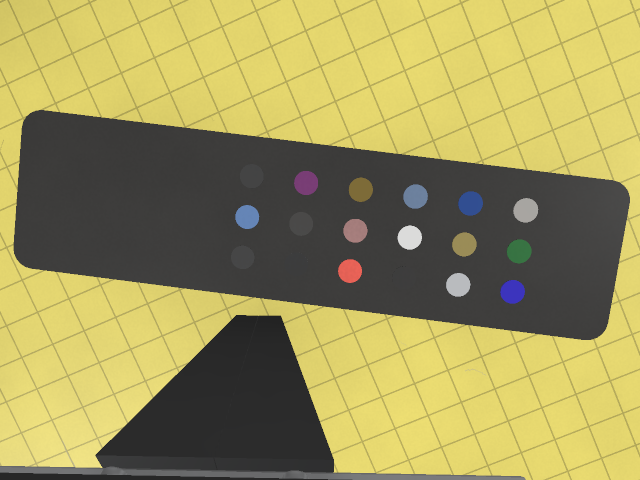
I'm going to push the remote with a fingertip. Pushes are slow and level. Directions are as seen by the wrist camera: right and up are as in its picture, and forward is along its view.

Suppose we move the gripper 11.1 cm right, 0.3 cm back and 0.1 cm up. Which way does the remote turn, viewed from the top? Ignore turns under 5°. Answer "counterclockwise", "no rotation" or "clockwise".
no rotation

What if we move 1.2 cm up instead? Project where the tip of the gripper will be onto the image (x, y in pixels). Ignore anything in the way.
[260, 289]

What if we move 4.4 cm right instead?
[390, 325]
